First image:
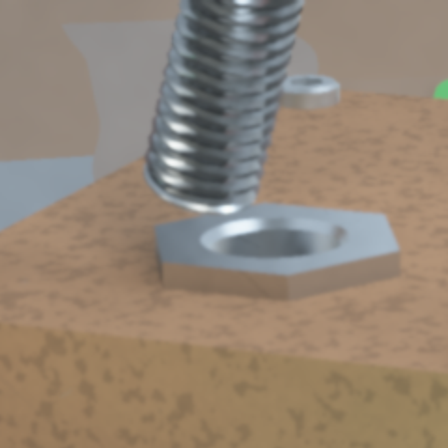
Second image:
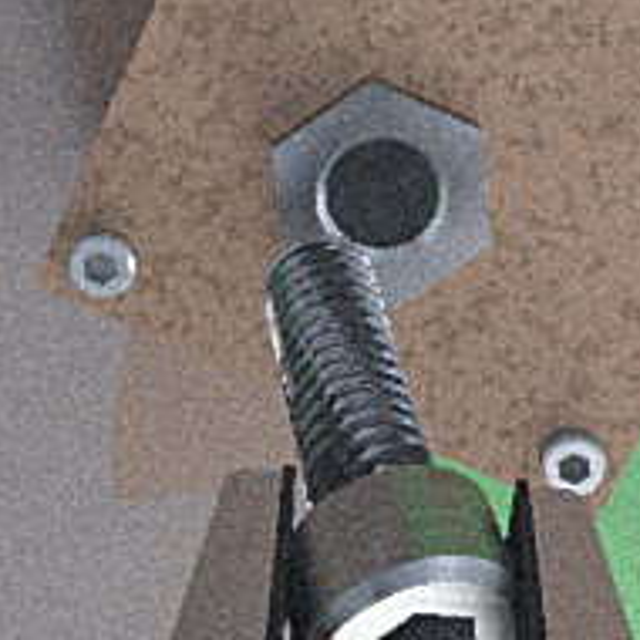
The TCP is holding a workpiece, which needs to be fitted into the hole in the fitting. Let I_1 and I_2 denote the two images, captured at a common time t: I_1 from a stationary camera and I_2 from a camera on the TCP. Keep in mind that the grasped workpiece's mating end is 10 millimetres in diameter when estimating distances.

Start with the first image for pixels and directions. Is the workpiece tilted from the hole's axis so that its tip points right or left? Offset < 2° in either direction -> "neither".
Left
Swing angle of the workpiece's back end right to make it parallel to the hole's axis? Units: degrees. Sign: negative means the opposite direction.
-13
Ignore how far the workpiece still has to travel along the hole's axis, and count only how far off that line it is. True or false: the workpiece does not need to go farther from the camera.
False
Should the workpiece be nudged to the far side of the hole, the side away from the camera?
Yes
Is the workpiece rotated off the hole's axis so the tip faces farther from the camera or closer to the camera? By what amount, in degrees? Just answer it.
Farther, 16°
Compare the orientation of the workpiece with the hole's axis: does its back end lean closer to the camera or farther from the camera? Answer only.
Closer
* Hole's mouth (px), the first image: (275, 237)
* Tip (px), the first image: (199, 185)
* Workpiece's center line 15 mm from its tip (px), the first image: (235, 28)
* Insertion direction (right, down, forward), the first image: [0.01, 0.93, 0.38]
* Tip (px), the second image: (315, 274)
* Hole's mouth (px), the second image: (382, 197)
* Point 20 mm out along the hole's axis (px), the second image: (383, 309)
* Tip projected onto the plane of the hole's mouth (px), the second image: (318, 243)
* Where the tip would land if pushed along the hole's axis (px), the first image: (202, 254)
